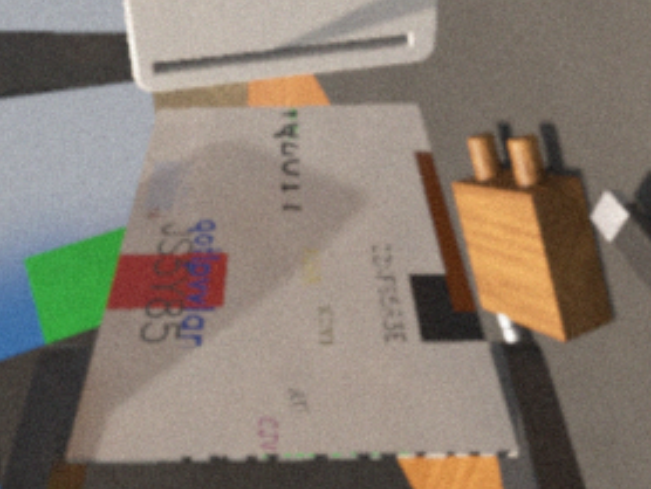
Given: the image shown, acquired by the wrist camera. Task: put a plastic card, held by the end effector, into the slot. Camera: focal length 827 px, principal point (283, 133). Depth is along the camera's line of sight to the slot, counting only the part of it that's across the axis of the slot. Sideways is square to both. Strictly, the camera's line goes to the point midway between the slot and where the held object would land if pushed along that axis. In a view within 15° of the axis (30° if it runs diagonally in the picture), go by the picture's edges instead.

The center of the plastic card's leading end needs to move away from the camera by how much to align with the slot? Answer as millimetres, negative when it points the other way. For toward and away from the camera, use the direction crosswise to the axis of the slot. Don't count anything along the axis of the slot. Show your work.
Tip at (287, 107), slot at (285, 53)
Gap along the axis ≈ 7.9 mm
Pushed straight in, it lands at (280, 92)
Its miss has a component of 32.6 px farther from the camera
Scale that way ≈ 4.23 px/mm
Offset = 32.6 / 4.23 = 7.7 mm
Answer: -7.7

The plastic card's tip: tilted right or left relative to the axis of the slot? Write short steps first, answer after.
Tip at (287, 107)
50 mm back along its center line: (289, 262)
If it were straight, that would be at (350, 241)
The difference has a component of 63.9 px left
At about 6.4 px/mm, that's 63.9 / 6.4 = 10.0 mm
Its back end leans asin(10.0 / 50) = 12° that way, so its tip points right
Answer: Right

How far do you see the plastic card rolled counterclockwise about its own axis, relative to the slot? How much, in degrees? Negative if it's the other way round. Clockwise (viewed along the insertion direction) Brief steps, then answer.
Across its tip, its midline runs from (164, 110) to (410, 105)
Matched to the slot, that would run from (165, 111) to (410, 103)
So it's rolled about 1° clockwise
Answer: -1

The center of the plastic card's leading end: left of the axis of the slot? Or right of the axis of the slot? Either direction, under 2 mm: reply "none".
Left

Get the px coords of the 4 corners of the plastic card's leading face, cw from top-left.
(164, 108), (410, 103), (410, 107), (165, 112)

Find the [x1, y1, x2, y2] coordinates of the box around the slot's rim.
[152, 33, 411, 74]

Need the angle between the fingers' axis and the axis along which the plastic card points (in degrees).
13°

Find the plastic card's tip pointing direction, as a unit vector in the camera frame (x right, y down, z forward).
[0.00, -0.51, 0.86]

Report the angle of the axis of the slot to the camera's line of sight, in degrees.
24°

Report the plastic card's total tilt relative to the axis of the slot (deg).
12°
